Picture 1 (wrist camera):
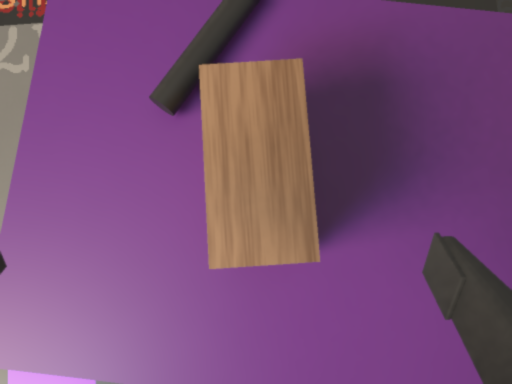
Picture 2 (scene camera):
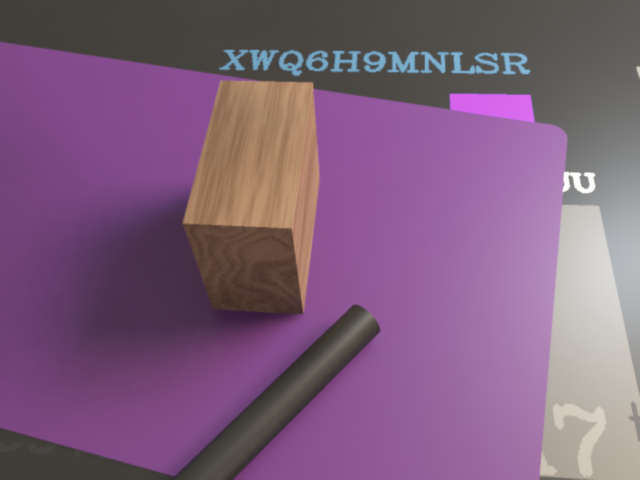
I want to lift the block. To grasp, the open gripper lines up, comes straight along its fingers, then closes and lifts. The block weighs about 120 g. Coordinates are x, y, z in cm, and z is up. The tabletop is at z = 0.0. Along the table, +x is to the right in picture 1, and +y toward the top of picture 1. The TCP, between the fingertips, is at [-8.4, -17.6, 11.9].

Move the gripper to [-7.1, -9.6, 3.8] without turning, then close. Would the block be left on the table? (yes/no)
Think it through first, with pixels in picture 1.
Open fingertips: [155, 69] and [368, 72]
Their height above the table: 3.8 cm
Way in: clear.
The fingers overlap it by 3.7 cm from their tips.
Width at the pads: 3.9 cm
Once gripped, the pads press on it head-on.
Weight: about 120 g
Center of mass: [257, 175]
The pads can hold that.
Answer: no

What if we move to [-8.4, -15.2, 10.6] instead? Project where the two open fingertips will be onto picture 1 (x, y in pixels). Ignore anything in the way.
[38, 154] and [401, 159]

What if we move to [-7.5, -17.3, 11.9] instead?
[40, 231] and [466, 238]
